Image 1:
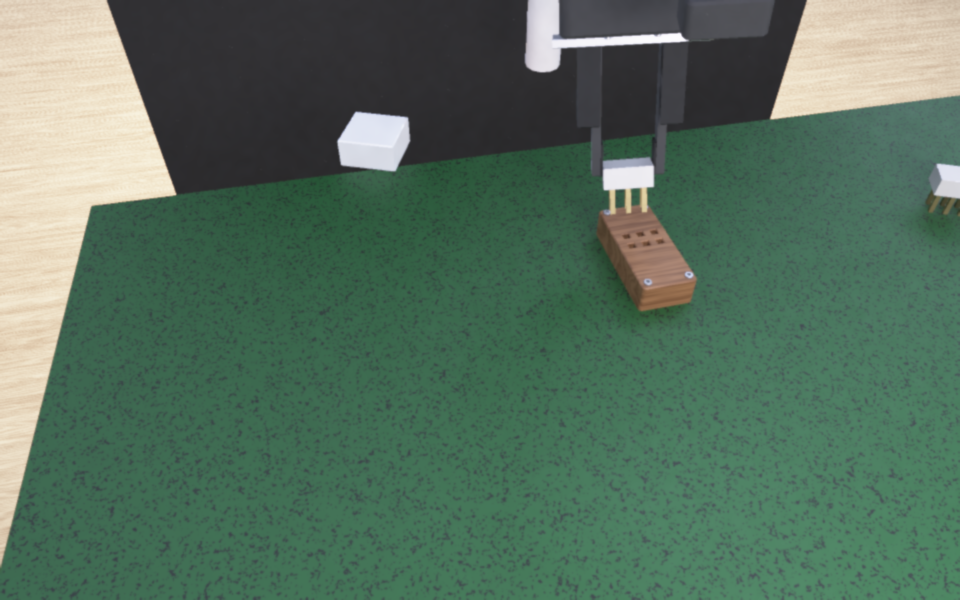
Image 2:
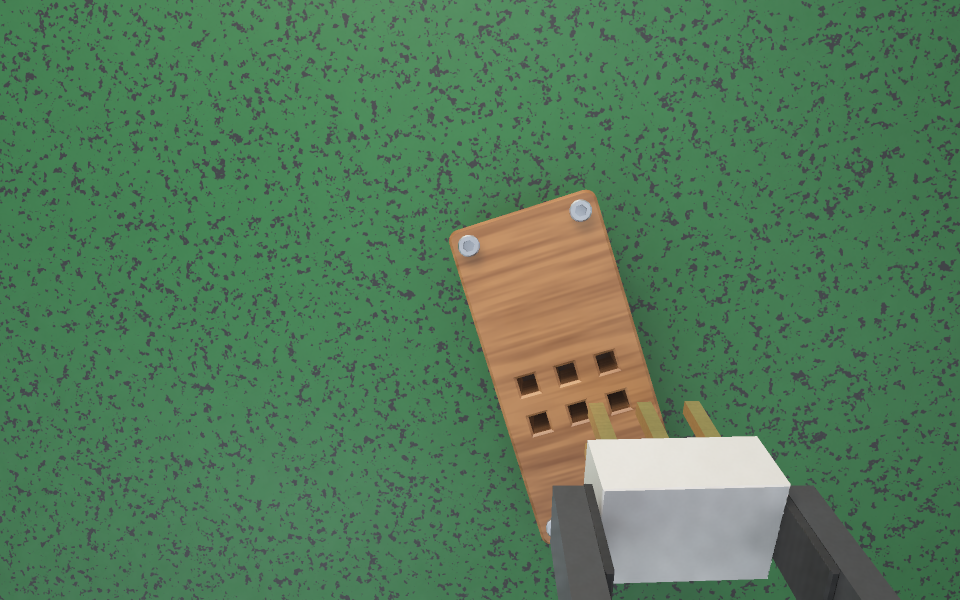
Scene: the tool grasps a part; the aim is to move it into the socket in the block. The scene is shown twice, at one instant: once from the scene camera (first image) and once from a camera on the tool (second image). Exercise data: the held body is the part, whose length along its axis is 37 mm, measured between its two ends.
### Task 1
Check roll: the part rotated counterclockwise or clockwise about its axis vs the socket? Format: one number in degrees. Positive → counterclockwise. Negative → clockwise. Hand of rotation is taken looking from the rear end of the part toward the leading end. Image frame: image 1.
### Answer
-18
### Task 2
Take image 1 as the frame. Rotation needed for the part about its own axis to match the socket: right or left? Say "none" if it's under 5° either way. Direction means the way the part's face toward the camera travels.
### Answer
Right
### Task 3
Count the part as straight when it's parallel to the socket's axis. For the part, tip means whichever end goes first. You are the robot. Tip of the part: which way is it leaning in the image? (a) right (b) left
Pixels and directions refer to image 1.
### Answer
a
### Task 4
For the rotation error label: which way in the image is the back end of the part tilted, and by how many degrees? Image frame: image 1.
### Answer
Left, 11°
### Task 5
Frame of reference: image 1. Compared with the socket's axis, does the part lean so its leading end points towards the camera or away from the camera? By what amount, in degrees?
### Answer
Towards, 18°
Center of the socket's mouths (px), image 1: (643, 238)
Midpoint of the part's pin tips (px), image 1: (627, 209)
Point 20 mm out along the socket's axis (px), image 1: (647, 218)
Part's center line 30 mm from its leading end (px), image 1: (627, 172)
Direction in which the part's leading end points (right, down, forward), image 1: [0.10, 0.90, 0.42]
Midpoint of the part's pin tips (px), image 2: (640, 428)
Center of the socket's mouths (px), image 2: (573, 393)
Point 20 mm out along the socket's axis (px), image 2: (577, 410)
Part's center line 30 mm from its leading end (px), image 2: (677, 511)
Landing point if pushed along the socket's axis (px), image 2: (627, 403)
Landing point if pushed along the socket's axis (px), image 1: (623, 235)
